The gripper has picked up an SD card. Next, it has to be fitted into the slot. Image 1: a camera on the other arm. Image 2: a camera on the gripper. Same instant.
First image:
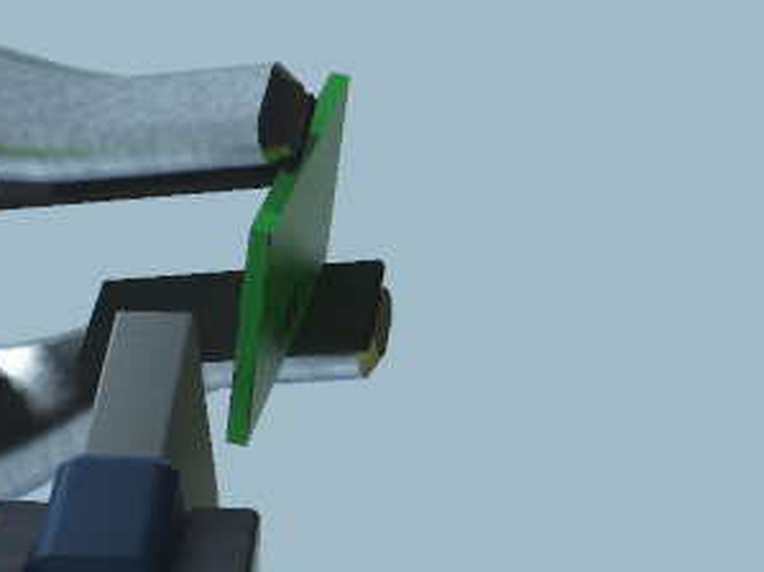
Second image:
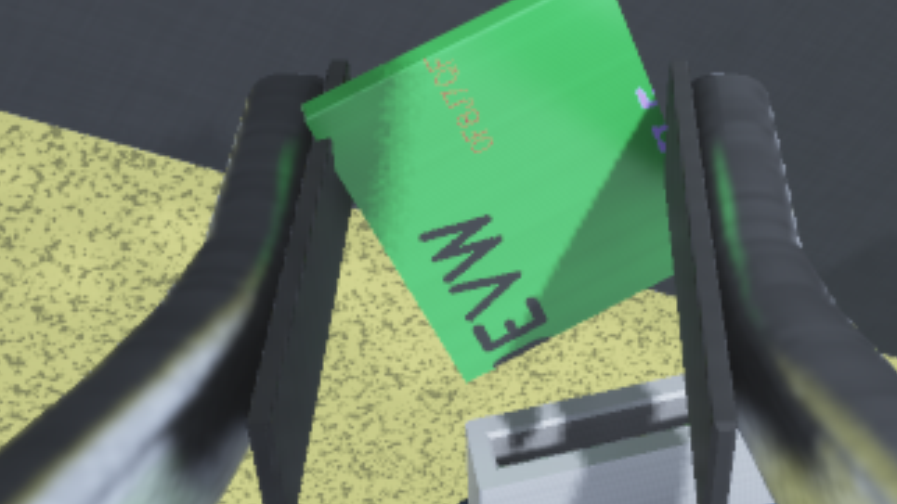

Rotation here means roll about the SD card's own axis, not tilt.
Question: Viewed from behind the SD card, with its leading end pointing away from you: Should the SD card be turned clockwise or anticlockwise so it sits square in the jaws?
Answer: clockwise
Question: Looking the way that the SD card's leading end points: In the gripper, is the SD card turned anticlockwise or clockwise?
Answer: anticlockwise
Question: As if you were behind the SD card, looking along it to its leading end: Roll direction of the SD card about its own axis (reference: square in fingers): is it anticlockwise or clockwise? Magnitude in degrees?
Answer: 19 degrees anticlockwise
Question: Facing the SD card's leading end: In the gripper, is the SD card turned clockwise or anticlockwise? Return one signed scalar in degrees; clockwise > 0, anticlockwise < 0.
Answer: 19
